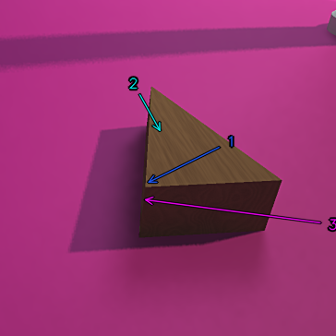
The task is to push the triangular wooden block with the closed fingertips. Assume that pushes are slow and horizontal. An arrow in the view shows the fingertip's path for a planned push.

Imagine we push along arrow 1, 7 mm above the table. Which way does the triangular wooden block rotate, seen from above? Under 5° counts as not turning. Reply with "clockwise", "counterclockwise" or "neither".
counterclockwise
